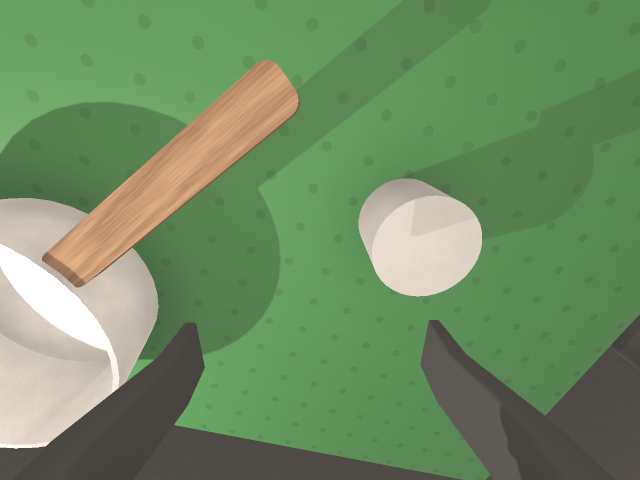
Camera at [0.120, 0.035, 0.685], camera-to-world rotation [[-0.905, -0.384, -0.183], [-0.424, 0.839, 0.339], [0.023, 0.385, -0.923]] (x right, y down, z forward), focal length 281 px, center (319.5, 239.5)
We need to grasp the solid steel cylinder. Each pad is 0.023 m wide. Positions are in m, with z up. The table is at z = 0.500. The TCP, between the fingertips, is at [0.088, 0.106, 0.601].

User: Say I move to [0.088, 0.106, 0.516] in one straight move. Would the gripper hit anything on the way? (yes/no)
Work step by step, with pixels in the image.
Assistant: Path of the gripper's tip: [313, 345] to [313, 250]
Height above the table: 0.101 m to 0.016 m
After 0.055 m, a finger hits the solid steel cylinder at [398, 257].
Answer: yes

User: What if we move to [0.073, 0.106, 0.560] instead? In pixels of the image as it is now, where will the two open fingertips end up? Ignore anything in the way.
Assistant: [258, 297] and [419, 296]

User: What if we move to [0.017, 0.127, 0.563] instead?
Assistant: [336, 362] and [482, 360]

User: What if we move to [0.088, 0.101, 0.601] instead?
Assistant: [204, 336] and [431, 334]
